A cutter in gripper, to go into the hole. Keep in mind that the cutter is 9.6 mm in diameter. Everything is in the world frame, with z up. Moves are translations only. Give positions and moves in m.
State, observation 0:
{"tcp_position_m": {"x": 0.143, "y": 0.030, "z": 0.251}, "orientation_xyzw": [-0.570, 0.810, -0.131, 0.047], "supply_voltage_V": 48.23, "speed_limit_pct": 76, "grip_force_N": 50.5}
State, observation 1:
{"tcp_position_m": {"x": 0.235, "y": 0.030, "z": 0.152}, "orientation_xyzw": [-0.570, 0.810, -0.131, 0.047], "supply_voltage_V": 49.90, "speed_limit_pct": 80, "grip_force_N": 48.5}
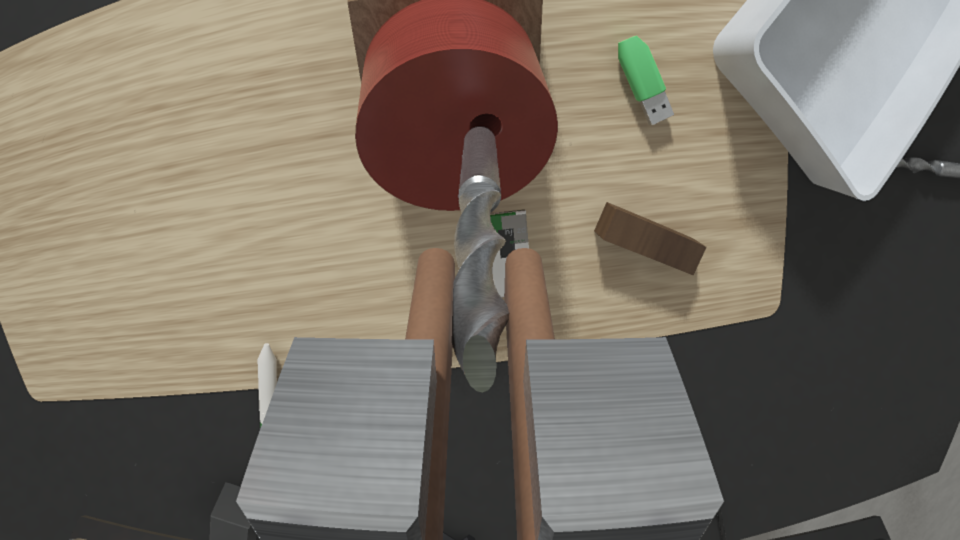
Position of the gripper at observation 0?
{"x": 0.143, "y": 0.030, "z": 0.251}
